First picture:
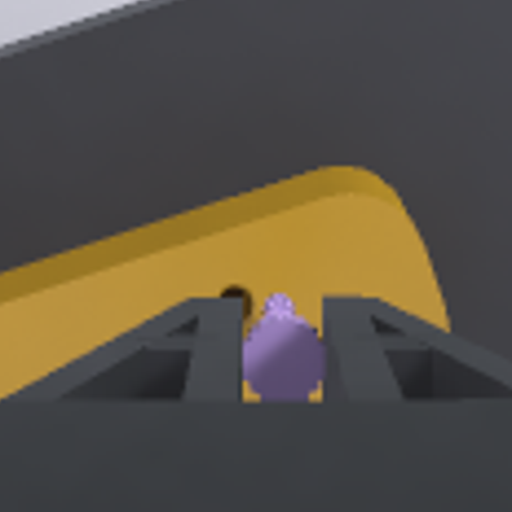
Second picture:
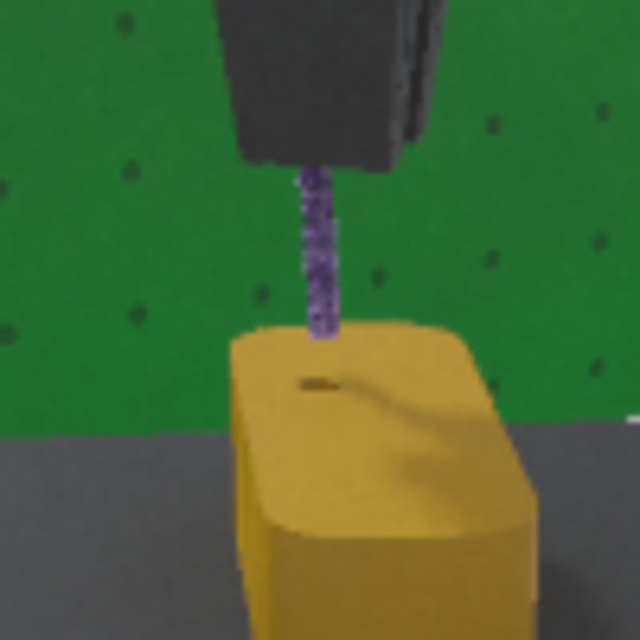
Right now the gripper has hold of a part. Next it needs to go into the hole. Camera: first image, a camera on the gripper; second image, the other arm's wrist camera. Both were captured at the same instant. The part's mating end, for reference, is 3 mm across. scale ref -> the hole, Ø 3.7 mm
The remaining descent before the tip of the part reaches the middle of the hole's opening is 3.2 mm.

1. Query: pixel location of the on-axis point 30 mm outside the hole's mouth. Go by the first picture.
(230, 402)
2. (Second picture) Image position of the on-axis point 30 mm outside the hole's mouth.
(315, 39)
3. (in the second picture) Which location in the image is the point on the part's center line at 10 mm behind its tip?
(318, 224)
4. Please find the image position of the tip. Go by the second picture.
(324, 335)
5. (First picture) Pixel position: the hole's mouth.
(234, 306)
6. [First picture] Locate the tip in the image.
(278, 308)
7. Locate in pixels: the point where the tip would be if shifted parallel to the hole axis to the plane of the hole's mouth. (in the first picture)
(278, 300)
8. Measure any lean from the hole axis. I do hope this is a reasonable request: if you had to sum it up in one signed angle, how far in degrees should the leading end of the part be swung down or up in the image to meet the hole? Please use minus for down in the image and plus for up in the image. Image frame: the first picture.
+2.6°
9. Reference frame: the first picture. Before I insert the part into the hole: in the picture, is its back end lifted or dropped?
Lifted
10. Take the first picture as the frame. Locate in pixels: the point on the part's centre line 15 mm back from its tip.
(282, 344)
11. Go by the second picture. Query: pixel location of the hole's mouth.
(320, 384)
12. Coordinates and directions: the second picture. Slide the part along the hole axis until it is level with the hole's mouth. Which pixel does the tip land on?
(325, 370)
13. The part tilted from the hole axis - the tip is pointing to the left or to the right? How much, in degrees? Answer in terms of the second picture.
2.5° right
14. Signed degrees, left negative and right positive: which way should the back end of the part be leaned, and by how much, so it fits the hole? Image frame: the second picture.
+2.5°
